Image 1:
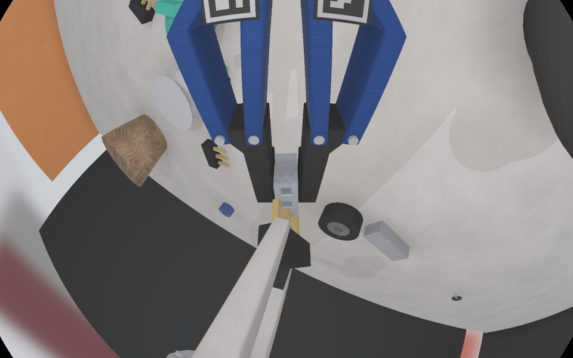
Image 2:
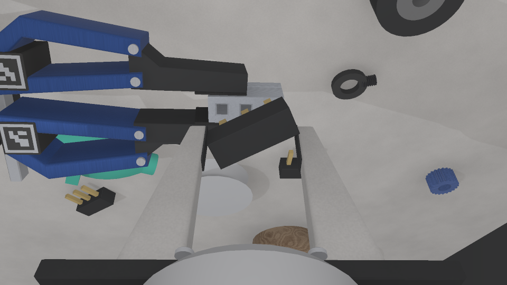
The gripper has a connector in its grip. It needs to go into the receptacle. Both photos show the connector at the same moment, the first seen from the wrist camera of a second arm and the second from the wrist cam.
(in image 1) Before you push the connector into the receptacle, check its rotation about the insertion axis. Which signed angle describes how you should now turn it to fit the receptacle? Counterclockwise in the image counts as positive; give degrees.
-25°

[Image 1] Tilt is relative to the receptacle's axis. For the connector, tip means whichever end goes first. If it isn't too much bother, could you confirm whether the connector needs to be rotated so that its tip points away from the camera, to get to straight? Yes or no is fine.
Yes

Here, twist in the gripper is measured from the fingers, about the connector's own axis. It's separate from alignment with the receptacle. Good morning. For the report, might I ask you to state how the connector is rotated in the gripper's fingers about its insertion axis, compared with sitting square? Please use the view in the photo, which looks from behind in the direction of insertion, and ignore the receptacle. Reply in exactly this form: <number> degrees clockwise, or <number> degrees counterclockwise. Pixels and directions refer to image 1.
24 degrees counterclockwise
